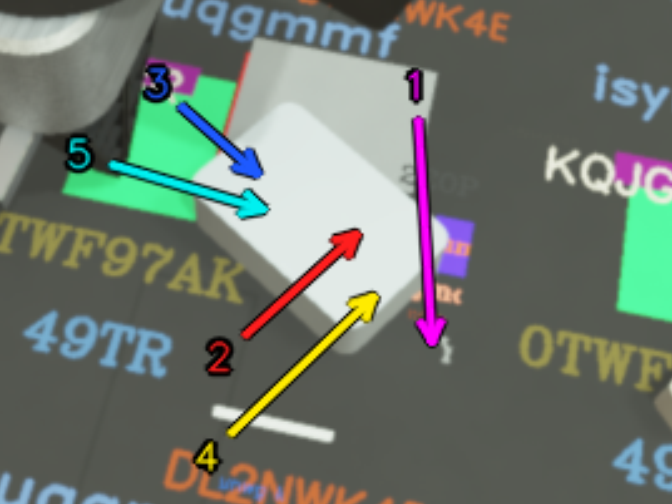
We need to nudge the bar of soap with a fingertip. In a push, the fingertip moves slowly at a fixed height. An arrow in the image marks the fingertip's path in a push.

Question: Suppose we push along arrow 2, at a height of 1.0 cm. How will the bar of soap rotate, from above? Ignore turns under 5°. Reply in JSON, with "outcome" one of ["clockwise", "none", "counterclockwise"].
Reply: {"outcome": "counterclockwise"}
